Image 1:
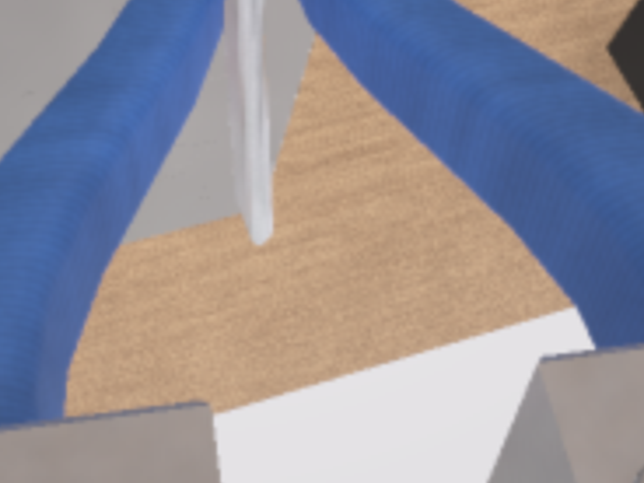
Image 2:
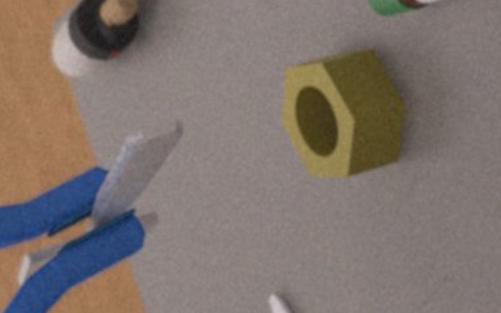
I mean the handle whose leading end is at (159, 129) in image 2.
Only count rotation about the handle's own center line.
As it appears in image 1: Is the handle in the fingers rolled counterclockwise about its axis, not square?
yes

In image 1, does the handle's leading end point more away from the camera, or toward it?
away

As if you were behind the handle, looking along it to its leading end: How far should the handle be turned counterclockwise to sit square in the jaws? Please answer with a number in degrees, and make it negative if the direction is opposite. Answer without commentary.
-9.8

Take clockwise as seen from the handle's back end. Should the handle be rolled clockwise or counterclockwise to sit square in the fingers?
clockwise

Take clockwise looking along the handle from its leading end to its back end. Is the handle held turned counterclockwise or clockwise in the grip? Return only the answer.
clockwise
